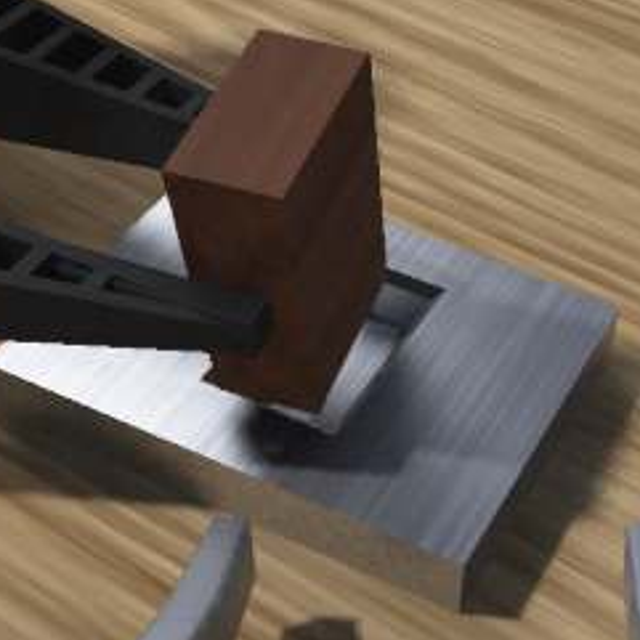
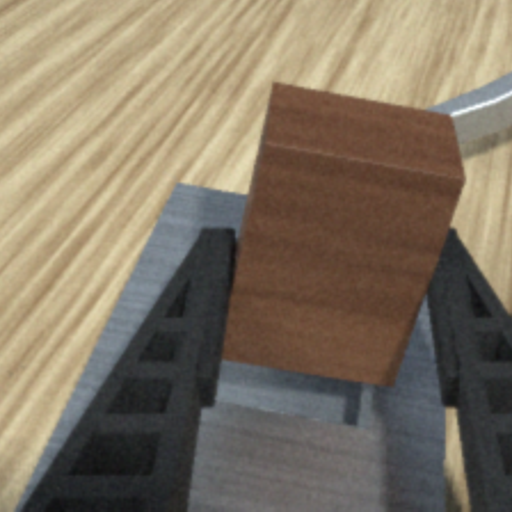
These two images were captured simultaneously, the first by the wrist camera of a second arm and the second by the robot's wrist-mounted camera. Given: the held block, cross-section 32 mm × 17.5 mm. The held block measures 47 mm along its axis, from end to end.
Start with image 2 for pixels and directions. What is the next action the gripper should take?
Swing the held block's top 6 deg to the left, pivoting on its leading end. Twist it 8 deg clockwise, as seen from its top. Move the held block 6 mm to the left. Then push it straight in.
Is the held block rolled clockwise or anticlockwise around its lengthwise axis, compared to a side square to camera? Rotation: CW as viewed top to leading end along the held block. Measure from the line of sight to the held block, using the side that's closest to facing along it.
Anticlockwise
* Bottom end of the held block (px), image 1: (306, 330)
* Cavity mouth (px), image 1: (328, 332)
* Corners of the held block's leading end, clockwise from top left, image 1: (294, 253), (387, 275), (318, 415), (218, 389)
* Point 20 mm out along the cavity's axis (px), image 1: (324, 245)
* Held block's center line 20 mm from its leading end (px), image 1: (292, 247)
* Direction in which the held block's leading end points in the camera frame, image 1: [-0.03, 0.60, 0.80]
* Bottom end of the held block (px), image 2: (306, 333)
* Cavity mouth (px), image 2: (270, 349)
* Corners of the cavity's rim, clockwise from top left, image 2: (193, 289), (370, 323), (358, 418), (159, 378)
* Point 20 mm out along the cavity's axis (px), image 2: (278, 268)
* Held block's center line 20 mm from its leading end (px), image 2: (329, 253)
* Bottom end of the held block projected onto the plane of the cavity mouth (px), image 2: (303, 357)
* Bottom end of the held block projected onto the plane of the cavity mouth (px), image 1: (307, 355)
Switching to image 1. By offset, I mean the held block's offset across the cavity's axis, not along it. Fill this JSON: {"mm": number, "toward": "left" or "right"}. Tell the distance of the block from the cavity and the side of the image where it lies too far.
{"mm": 4, "toward": "left"}
